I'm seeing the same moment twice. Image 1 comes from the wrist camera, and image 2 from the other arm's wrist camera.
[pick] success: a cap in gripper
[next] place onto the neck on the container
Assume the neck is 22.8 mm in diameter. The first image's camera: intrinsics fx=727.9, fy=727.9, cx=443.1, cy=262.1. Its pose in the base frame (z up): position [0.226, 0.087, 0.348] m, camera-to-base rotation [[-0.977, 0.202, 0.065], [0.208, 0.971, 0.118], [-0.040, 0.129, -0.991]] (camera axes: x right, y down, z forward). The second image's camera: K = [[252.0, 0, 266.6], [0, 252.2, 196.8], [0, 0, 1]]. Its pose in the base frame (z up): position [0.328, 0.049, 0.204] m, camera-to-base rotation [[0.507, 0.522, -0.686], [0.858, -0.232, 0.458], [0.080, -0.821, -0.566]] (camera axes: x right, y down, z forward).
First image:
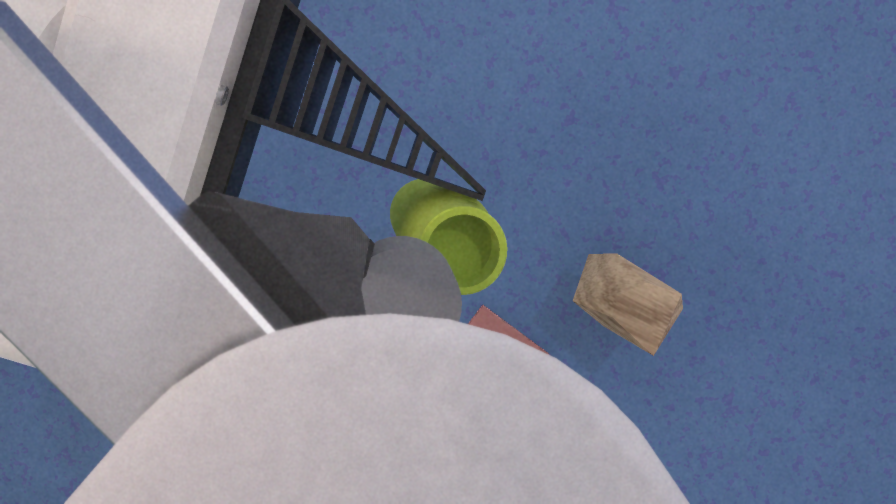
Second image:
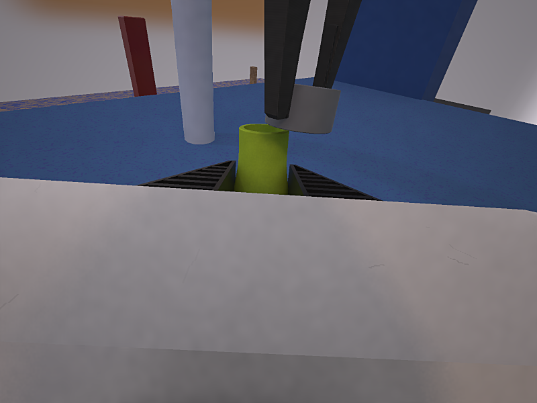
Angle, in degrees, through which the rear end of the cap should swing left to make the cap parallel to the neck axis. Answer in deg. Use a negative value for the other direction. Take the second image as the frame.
4

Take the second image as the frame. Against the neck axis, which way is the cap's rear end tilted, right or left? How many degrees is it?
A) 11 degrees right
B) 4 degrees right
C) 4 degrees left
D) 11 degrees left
B

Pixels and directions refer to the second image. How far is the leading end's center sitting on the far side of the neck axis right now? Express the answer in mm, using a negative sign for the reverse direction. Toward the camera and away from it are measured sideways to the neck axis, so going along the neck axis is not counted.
-11.6

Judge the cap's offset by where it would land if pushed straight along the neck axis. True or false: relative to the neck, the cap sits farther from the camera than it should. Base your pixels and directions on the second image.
False

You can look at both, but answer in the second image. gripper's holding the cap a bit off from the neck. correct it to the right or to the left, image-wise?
to the left

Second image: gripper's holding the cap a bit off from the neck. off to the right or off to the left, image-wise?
to the right
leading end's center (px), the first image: (400, 289)
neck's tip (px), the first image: (463, 251)
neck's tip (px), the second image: (264, 128)
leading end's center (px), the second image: (298, 126)
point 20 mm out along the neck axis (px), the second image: (266, 79)
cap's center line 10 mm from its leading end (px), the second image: (302, 99)
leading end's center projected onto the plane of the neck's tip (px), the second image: (297, 135)
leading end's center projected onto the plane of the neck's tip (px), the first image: (399, 286)
